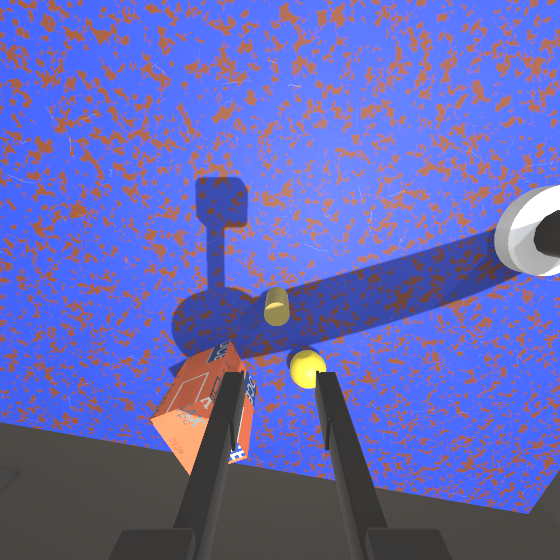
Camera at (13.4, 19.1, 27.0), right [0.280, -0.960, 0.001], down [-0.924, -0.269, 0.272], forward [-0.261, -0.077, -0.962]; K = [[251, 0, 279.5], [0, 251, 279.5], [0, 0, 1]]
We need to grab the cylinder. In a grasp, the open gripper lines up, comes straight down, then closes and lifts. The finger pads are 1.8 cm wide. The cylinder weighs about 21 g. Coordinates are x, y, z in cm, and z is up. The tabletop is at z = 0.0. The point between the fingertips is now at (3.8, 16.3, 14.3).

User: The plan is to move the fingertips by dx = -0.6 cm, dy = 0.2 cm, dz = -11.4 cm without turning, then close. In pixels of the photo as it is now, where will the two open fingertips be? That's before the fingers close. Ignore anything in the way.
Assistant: (256, 314) and (296, 314)

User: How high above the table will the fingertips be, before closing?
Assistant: 3.0 cm

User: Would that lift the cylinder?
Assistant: Yes
